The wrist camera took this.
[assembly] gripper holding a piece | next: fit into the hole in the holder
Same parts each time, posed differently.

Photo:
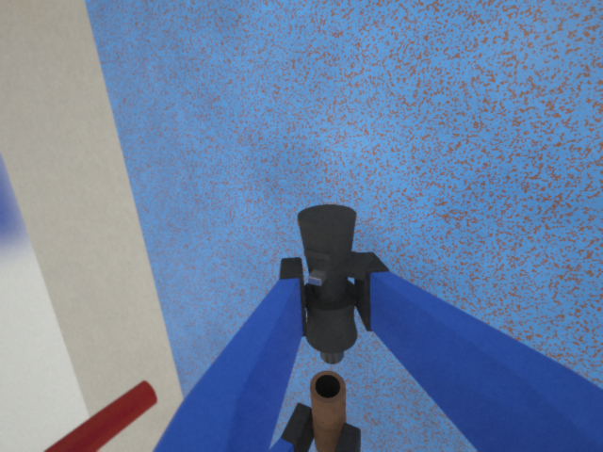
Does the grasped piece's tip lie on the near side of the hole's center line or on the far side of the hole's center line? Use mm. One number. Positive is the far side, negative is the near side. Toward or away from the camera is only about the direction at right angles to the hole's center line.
0.3
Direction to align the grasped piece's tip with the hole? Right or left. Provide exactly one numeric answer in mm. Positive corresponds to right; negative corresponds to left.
-2.9
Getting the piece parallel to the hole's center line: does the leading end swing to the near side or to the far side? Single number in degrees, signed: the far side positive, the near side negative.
0.0
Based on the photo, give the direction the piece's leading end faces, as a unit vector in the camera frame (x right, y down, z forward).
[0.07, 0.91, 0.40]

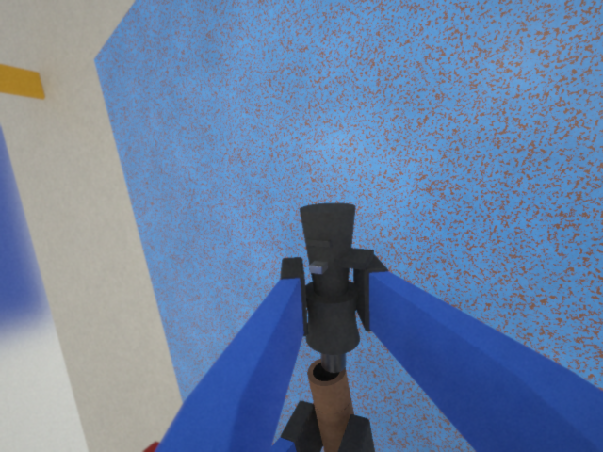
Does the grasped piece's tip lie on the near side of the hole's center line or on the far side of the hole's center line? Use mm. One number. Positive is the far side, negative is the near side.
-2.1
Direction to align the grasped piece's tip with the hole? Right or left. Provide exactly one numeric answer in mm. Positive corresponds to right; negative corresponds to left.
-4.0
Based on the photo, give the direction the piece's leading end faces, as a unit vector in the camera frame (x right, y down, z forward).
[0.06, 0.97, 0.23]

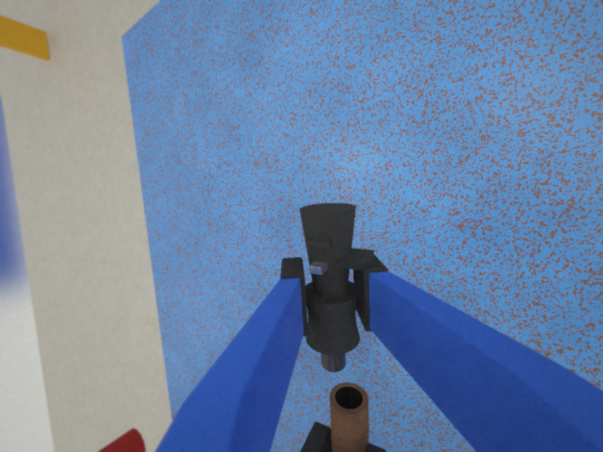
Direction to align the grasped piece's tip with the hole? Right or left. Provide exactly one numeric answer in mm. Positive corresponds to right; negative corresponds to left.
6.7
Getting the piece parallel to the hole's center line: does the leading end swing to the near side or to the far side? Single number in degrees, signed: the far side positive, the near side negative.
0.0
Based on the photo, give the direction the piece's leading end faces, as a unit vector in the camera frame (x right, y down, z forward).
[0.06, 0.97, 0.24]

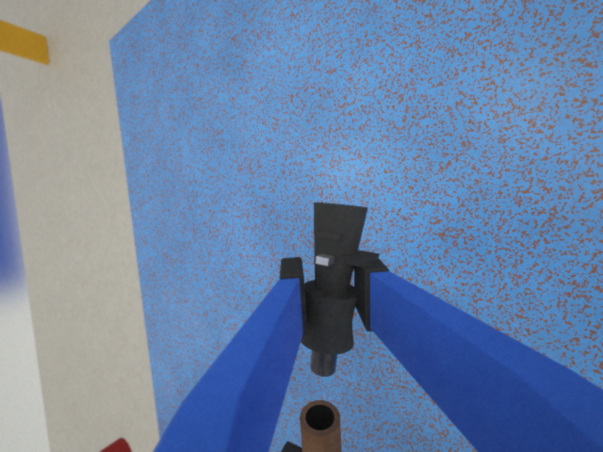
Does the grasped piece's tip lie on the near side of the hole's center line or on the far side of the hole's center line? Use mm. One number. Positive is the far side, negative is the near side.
3.4
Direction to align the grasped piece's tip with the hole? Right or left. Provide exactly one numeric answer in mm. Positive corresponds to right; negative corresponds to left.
-2.5
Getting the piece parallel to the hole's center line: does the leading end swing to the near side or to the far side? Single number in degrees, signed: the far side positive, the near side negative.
6.5
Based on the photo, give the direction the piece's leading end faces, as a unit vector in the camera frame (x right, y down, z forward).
[-0.09, 0.99, 0.12]

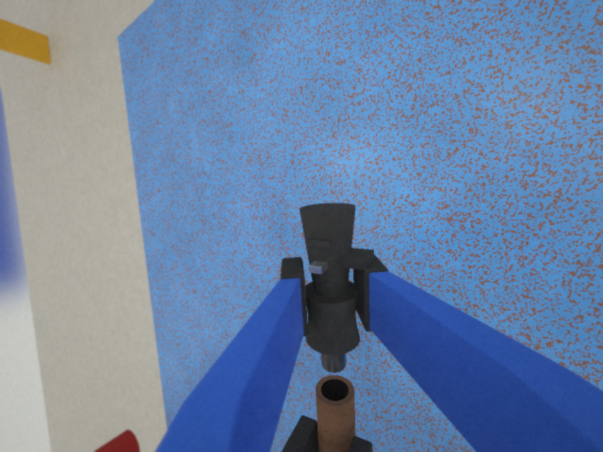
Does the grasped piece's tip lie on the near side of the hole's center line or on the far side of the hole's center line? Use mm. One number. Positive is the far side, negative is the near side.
0.0
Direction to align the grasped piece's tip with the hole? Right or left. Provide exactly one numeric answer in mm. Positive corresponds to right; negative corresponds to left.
0.0
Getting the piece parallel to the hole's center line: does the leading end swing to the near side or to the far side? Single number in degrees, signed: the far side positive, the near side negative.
0.0
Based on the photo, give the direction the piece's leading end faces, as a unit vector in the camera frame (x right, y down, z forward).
[0.06, 0.97, 0.23]

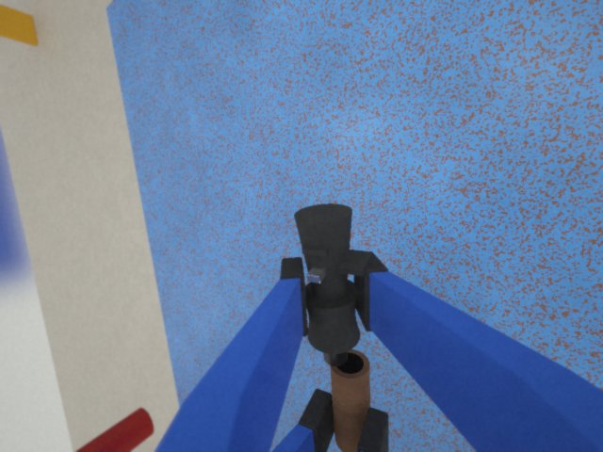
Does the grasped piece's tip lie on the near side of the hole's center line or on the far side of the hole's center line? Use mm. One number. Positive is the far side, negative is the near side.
2.6
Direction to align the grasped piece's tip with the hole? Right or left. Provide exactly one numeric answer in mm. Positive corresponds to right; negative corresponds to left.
6.5
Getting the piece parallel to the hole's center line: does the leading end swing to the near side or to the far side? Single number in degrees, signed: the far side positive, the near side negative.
-4.2
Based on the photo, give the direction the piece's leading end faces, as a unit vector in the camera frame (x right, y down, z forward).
[0.11, 0.93, 0.35]

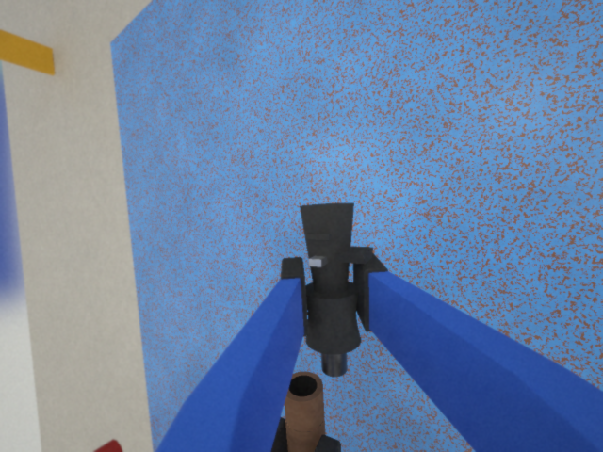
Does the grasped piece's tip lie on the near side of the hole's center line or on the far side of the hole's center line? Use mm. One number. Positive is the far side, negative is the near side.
-1.0
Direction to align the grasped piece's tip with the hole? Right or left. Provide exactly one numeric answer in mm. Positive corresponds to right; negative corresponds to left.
-14.8
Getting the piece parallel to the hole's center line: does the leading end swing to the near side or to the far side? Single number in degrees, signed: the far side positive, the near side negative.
4.7
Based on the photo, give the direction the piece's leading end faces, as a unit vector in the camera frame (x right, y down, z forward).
[0.06, 0.99, 0.11]
